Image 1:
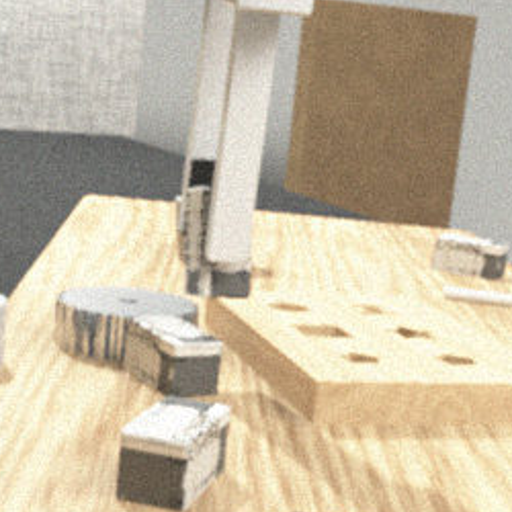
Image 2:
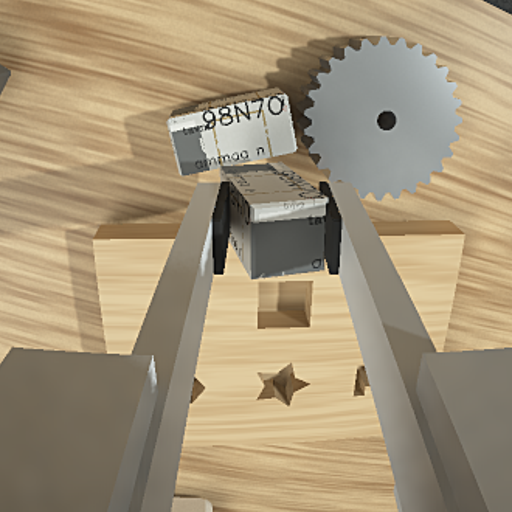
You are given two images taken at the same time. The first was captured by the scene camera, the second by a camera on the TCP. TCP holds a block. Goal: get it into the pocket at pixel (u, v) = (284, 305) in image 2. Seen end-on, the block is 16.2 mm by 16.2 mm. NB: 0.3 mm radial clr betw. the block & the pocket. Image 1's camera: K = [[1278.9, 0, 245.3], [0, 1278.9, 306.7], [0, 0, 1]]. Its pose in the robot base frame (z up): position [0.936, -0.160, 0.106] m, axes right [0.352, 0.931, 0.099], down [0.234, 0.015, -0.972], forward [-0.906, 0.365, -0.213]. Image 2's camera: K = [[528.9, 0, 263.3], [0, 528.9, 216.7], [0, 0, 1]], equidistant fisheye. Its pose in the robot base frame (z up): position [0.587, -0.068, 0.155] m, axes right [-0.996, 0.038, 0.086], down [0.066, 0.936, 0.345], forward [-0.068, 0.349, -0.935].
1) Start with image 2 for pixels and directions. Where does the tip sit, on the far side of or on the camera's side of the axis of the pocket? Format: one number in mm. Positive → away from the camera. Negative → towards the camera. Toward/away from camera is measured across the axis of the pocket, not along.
-41.9
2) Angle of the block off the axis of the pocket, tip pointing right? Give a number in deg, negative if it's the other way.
-10.3
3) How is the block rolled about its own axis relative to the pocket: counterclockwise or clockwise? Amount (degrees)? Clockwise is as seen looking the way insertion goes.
1.2° counterclockwise
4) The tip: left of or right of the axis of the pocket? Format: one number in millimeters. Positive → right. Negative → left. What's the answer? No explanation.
-2.2
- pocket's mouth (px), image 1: [321, 330]
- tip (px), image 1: [216, 297]
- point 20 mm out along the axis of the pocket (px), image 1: [328, 270]
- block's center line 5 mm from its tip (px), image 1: [216, 280]
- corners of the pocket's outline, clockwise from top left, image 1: [288, 323], [336, 325], [355, 338], [306, 337]
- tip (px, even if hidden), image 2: [250, 194]
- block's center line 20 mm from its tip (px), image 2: [272, 219]
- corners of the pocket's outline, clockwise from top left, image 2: [258, 281], [313, 280], [309, 327], [257, 328]
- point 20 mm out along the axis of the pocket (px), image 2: [293, 340]
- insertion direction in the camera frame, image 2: [-0.09, -0.34, 0.93]
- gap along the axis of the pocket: 12.6 mm
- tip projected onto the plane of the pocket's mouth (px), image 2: [247, 180]
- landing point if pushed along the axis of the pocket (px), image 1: [212, 337]
